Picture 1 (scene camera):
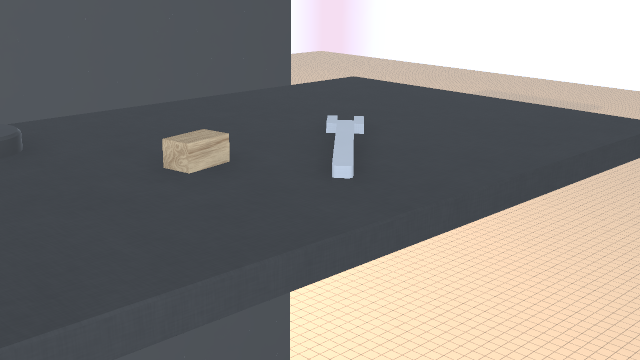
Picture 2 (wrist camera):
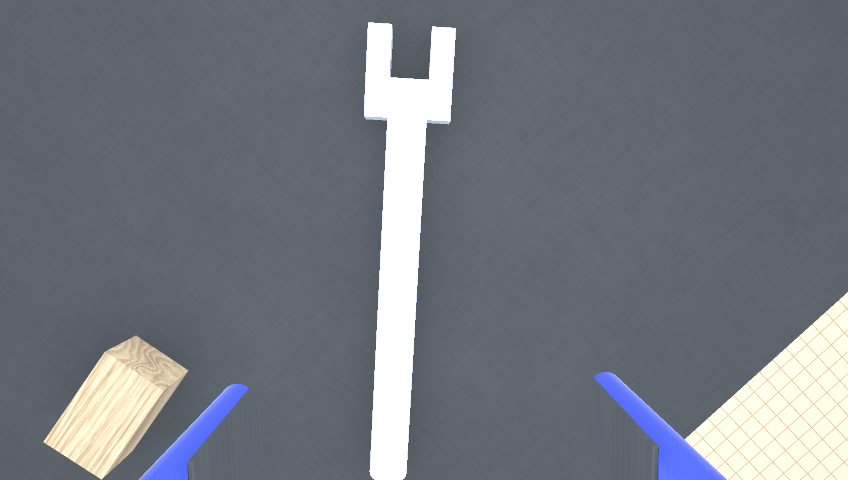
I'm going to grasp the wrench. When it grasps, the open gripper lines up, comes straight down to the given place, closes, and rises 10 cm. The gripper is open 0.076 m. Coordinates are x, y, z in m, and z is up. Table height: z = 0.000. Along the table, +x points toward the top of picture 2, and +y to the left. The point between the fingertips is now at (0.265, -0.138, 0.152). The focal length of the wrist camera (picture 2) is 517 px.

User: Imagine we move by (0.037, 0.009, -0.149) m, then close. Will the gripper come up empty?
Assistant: No.

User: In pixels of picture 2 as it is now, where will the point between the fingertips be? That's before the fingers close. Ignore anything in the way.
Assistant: (401, 218)

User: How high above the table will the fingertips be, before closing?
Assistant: 0.004 m
